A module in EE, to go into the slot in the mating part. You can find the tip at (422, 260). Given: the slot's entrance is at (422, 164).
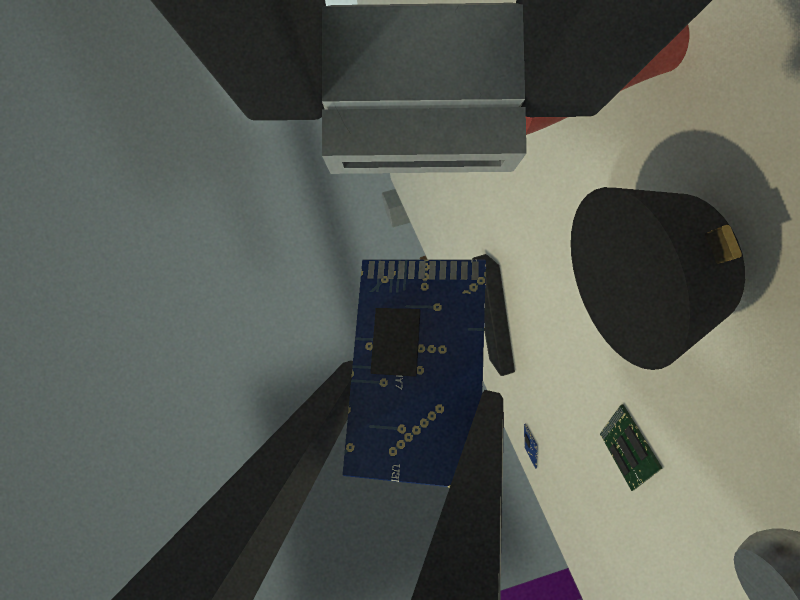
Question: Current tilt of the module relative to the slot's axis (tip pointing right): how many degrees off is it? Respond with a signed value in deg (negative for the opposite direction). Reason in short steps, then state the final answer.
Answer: Tip at (422, 260)
30 mm back along its center line: (413, 420)
If it were straight, that would be at (425, 417)
The difference has a component of 11.2 px left
At about 5.44 px/mm, that's 11.2 / 5.44 = 2.1 mm
Its rear end leans asin(2.1 / 30) = 4° that way, so its tip points right
Final answer: 4
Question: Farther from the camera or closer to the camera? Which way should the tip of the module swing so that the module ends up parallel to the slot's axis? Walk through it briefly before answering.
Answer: If it were straight, the module would be seen about 82° from end-on
It's seen about 72° from end-on
Its rear end leans 82 - 72 = 10° closer to the camera, so its tip points farther from the camera
Final answer: Closer
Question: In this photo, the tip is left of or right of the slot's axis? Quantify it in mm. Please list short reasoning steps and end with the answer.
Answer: Tip at (422, 260), slot at (422, 164)
Gap along the axis ≈ 12.7 mm
Pushed straight in, it lands at (422, 195)
Its miss has a component of 1.2 px left
Scale that way ≈ 5.71 px/mm
Offset = 1.2 / 5.71 = 0.2 mm
Final answer: Left, 0.2 mm
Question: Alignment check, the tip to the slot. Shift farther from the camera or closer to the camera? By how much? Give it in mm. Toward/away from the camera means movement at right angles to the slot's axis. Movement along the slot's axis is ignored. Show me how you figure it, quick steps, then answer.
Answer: Tip at (422, 260), slot at (422, 164)
Gap along the axis ≈ 12.7 mm
Pushed straight in, it lands at (422, 195)
Its miss has a component of 31.2 px farther from the camera
Scale that way ≈ 1.82 px/mm
Offset = 31.2 / 1.82 = 17.1 mm
Final answer: Closer, 17.1 mm
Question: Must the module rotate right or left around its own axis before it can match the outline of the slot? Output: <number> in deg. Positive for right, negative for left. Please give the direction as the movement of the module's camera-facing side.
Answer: 11
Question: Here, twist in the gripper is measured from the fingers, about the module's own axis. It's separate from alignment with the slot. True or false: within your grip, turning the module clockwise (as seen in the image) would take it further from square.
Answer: True
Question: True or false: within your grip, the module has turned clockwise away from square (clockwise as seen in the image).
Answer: True
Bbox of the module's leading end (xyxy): [362, 258, 485, 262]
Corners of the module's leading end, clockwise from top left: (362, 258), (485, 259), (485, 262), (364, 261)
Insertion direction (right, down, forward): [-0.01, -1.00, 0.05]
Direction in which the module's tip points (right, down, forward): [0.07, -0.97, 0.23]
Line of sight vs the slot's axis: 70°
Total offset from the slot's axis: 17.2 mm
